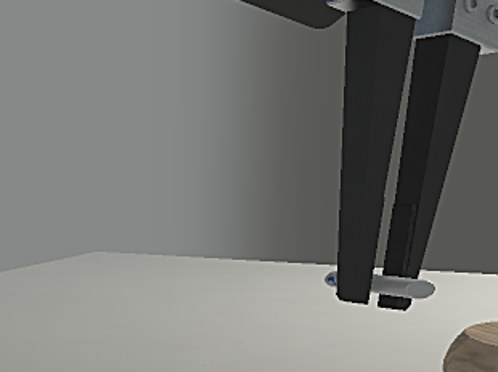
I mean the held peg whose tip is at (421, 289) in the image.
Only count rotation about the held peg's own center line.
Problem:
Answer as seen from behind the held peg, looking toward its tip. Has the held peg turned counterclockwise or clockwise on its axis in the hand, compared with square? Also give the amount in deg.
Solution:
10° clockwise
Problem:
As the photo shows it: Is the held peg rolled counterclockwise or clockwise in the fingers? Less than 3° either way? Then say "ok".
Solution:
counterclockwise
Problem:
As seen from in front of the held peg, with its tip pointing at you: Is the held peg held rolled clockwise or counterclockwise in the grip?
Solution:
counterclockwise
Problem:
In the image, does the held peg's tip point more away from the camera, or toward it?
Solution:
toward
